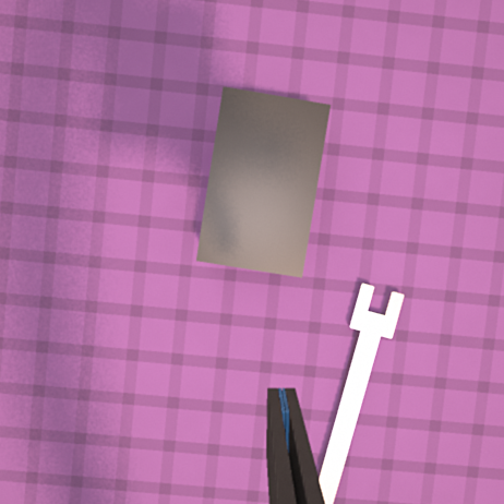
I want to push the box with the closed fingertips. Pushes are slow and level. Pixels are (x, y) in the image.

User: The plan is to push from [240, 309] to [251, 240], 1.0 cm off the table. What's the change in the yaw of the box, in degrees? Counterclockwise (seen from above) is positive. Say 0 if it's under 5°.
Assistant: 0

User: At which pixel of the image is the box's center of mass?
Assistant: [262, 187]

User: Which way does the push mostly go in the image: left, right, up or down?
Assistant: up
